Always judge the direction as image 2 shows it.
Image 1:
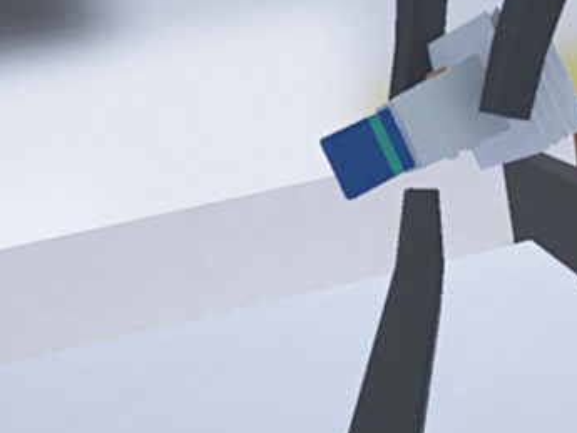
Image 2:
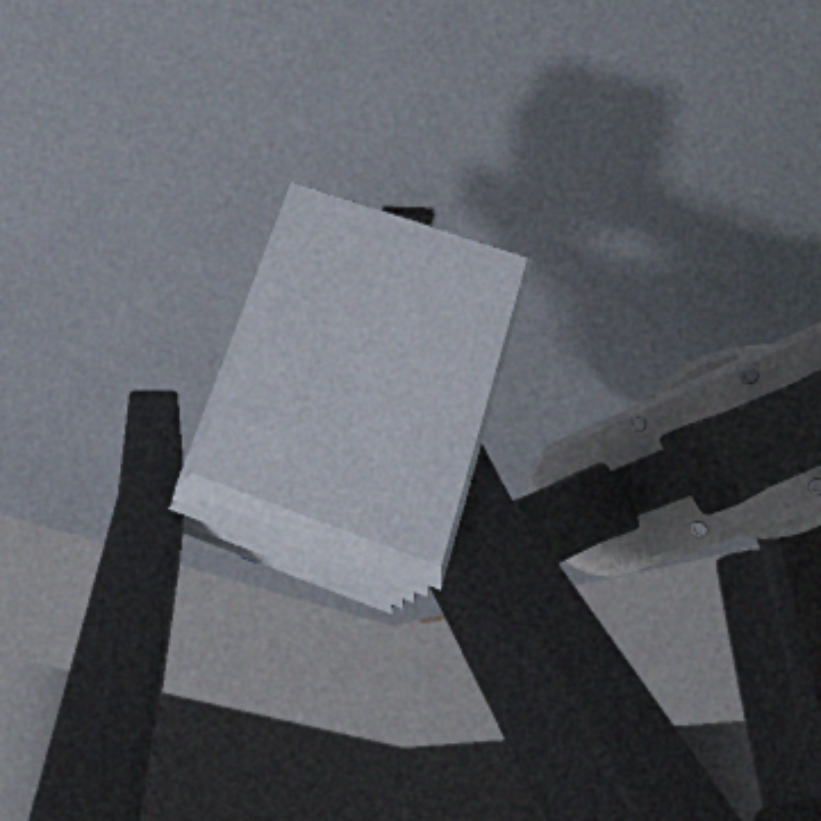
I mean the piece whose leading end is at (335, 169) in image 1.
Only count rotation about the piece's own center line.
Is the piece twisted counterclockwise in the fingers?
no
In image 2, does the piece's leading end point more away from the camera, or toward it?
away
